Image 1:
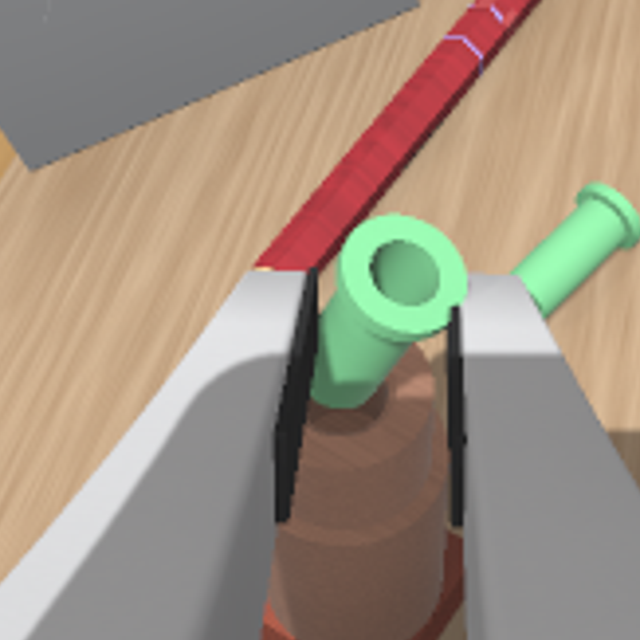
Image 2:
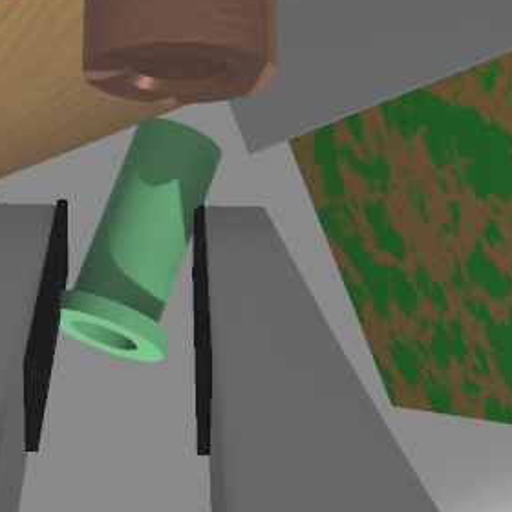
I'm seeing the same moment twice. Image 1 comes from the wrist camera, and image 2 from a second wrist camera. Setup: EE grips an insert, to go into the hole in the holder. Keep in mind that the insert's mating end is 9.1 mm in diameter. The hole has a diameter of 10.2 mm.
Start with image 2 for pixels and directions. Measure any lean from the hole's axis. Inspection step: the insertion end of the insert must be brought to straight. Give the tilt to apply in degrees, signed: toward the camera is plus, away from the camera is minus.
7°

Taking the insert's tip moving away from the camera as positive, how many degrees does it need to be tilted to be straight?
-7°

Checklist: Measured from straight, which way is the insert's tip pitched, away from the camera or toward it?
The tip is pitched 7° away from the camera.

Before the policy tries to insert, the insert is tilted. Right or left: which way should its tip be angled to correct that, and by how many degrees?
Left, 19 degrees

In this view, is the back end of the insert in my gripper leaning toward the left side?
Yes

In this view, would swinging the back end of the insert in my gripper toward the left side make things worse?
Yes

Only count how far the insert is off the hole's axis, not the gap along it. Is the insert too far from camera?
No

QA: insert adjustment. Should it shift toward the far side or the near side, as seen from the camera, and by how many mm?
Far side, 2 mm

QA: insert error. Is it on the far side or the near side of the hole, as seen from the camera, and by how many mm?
Near side, 2 mm
